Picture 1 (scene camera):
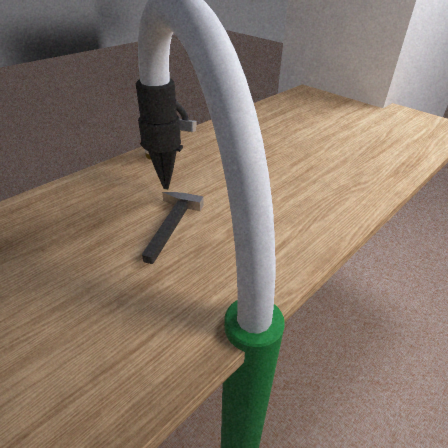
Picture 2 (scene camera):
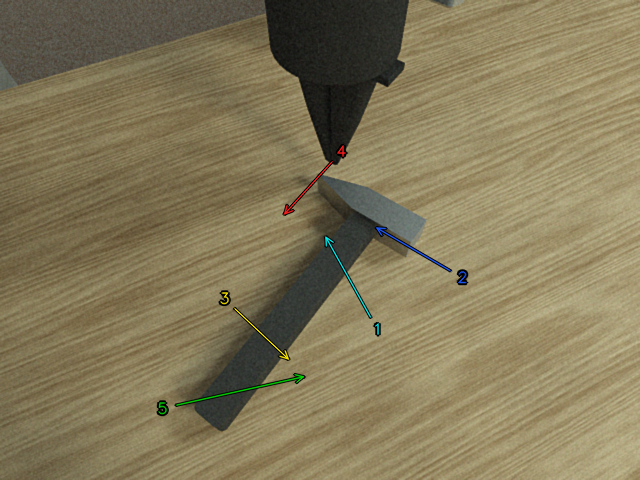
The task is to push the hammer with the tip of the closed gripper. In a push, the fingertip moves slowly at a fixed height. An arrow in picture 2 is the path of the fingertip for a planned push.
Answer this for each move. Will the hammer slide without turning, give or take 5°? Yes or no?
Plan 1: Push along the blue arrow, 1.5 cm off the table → Yes
